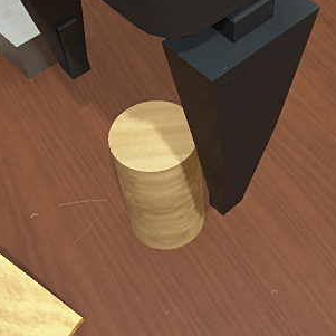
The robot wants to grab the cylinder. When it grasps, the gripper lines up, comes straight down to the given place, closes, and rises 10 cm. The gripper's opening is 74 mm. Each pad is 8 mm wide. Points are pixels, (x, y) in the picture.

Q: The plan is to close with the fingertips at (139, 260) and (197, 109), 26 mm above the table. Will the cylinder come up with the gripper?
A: Yes.
